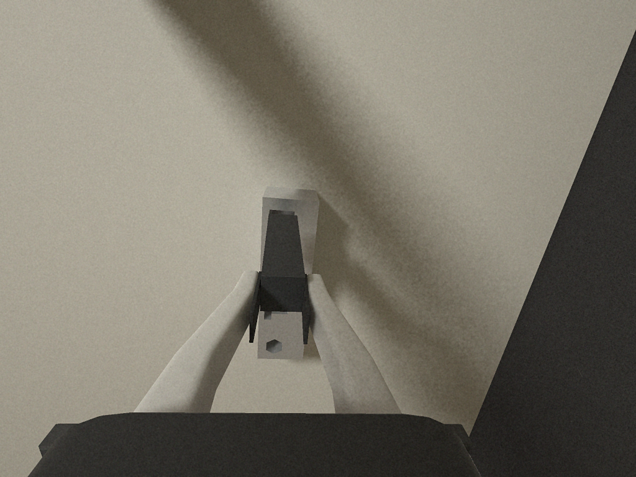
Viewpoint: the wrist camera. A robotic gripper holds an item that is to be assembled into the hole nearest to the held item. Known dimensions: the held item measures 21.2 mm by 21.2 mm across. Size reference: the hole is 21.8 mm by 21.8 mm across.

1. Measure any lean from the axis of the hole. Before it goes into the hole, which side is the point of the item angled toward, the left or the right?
It's angled toward the left.

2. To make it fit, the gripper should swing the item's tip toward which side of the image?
Right

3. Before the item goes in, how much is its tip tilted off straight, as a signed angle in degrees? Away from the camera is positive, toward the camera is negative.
-3°

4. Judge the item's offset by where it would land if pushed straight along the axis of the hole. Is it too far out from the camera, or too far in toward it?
Too far in toward the camera, 7.5 mm.

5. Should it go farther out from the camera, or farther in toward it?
Farther out from the camera, 7.5 mm.

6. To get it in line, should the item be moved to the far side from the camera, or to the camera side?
To the far side from the camera, 7.5 mm.
